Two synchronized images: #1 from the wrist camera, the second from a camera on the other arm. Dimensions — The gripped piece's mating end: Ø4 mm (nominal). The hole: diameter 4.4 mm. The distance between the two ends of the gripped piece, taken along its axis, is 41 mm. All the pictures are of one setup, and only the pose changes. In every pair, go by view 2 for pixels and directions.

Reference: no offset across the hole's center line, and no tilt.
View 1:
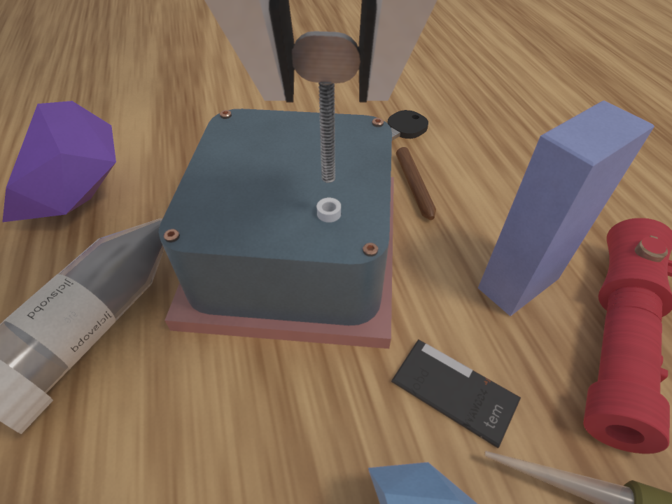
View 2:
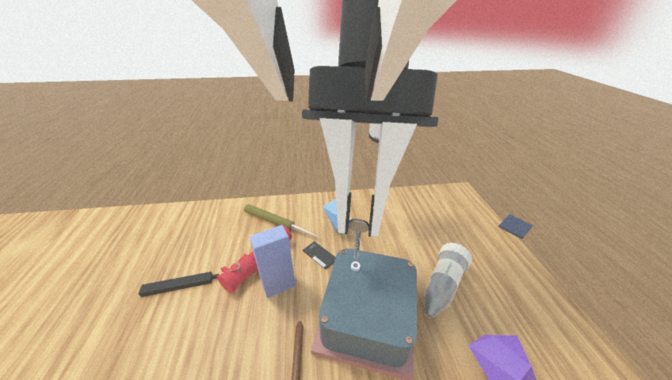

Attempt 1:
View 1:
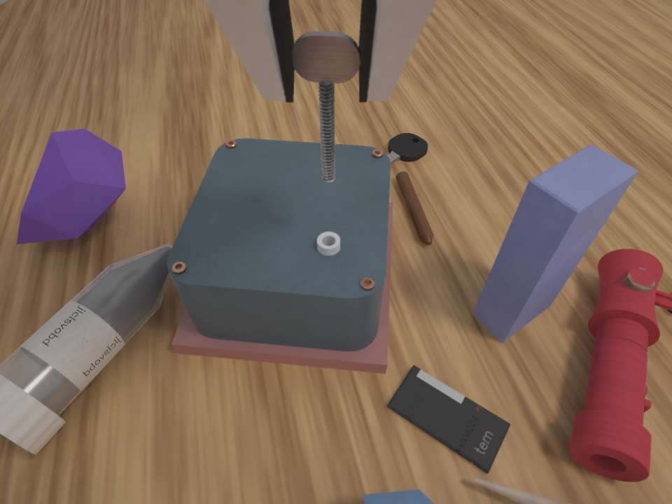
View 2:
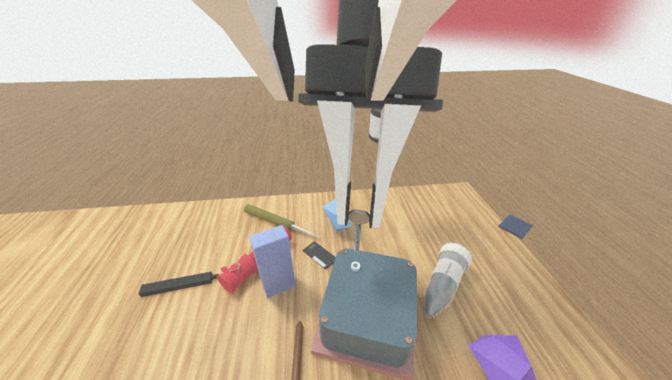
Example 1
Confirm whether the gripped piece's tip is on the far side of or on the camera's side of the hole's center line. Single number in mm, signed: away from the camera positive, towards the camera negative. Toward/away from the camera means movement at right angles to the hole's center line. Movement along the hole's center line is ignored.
-3.4
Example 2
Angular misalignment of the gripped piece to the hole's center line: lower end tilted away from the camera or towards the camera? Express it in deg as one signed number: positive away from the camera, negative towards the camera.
0
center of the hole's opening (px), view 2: [355, 265]
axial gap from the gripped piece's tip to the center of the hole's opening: 22.9 mm

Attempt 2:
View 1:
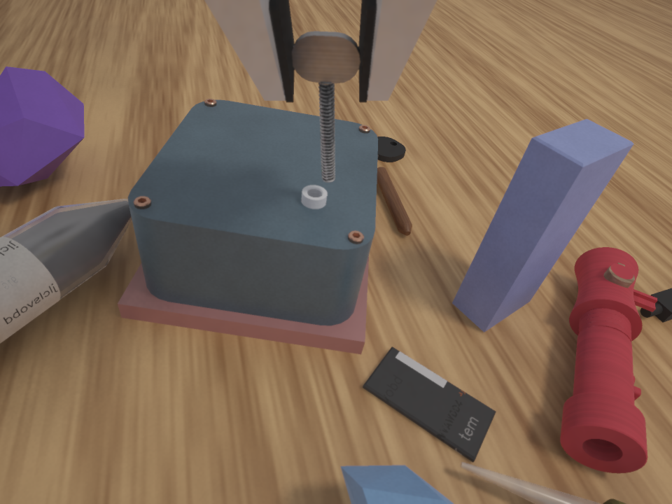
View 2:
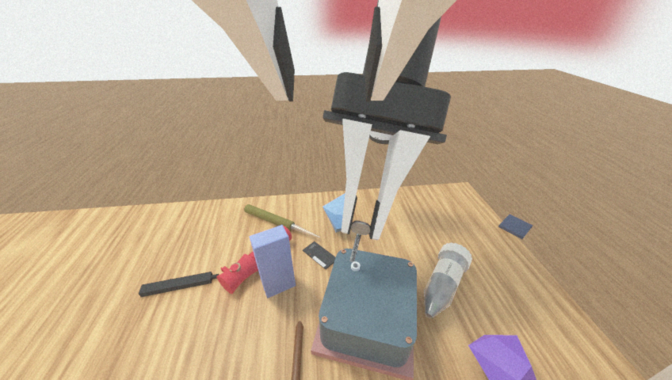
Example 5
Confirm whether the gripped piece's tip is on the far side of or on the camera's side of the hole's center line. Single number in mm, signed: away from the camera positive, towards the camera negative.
0.0
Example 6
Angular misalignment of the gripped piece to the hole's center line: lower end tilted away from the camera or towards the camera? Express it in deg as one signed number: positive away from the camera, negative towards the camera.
-7
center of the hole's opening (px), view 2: [355, 265]
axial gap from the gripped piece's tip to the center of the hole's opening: 5.3 mm

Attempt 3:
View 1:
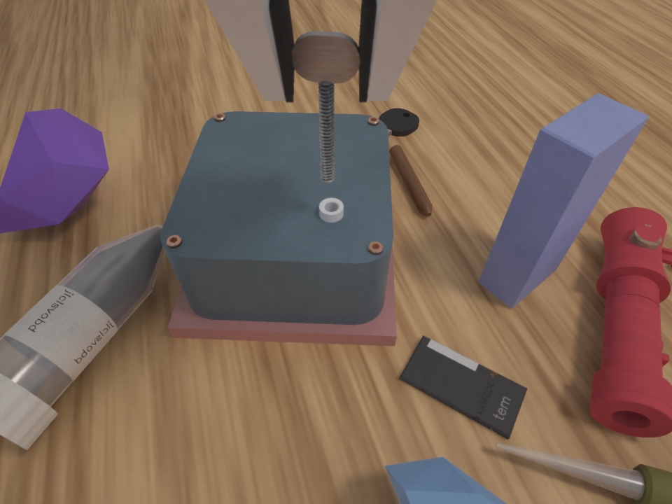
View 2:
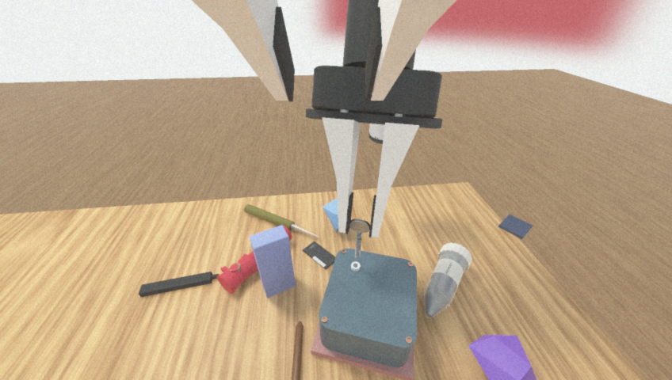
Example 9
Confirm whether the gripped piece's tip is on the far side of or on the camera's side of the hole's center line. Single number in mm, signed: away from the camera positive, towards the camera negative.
0.0
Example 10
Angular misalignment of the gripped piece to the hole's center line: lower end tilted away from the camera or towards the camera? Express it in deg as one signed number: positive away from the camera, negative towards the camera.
0
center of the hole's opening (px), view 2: [355, 265]
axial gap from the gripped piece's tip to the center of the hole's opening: 10.9 mm

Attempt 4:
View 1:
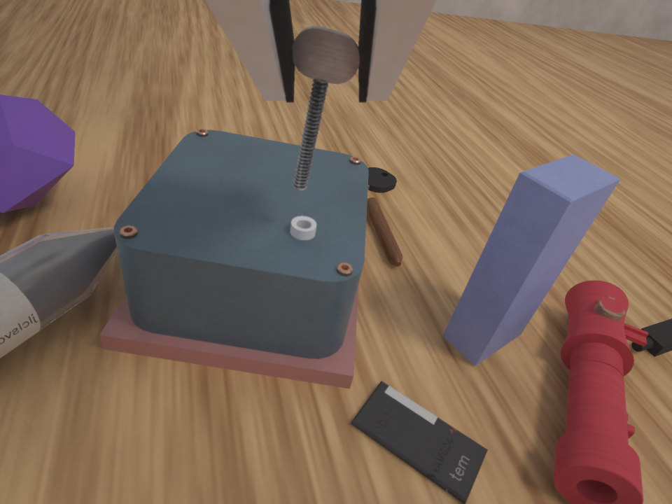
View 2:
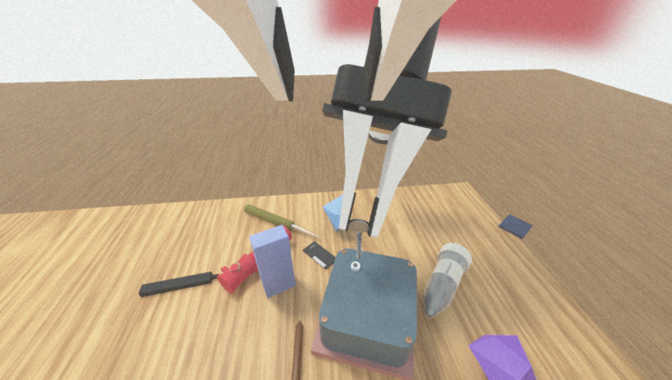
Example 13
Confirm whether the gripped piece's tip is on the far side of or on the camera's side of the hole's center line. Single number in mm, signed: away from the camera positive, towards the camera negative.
-0.8
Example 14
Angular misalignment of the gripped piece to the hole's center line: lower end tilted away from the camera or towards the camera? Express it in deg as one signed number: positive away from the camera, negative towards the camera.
0
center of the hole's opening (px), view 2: [355, 265]
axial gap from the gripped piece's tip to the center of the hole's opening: 11.7 mm
